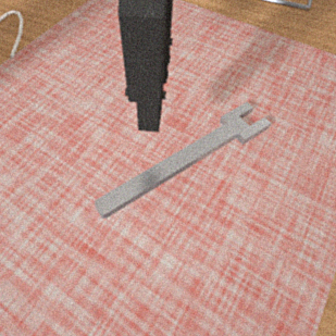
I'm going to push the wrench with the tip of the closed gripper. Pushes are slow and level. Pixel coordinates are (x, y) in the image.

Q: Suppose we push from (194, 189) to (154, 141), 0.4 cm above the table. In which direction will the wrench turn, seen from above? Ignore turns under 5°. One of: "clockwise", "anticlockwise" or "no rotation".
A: clockwise
